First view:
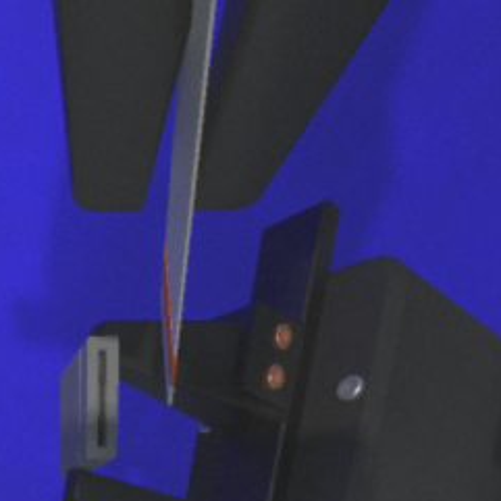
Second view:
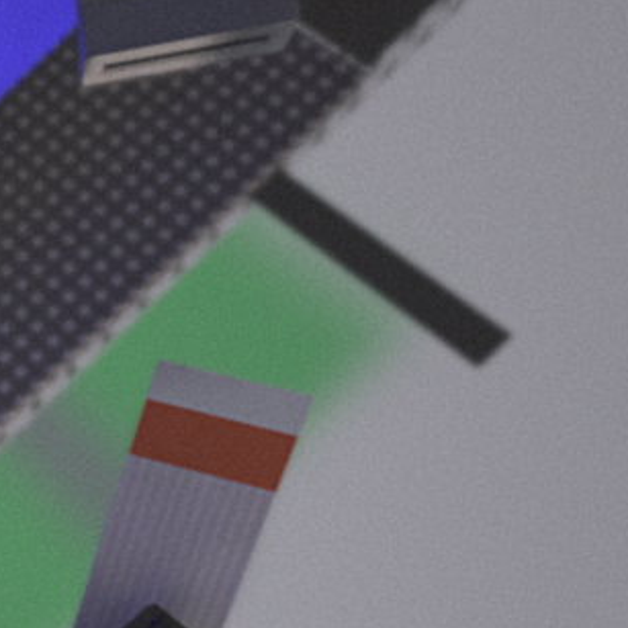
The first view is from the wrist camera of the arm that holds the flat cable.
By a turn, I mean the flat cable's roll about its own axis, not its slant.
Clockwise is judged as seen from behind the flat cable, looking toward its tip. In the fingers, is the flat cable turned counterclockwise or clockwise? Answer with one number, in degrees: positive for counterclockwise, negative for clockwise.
1

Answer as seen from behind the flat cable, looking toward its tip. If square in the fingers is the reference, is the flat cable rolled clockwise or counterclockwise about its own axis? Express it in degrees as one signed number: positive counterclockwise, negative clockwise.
1
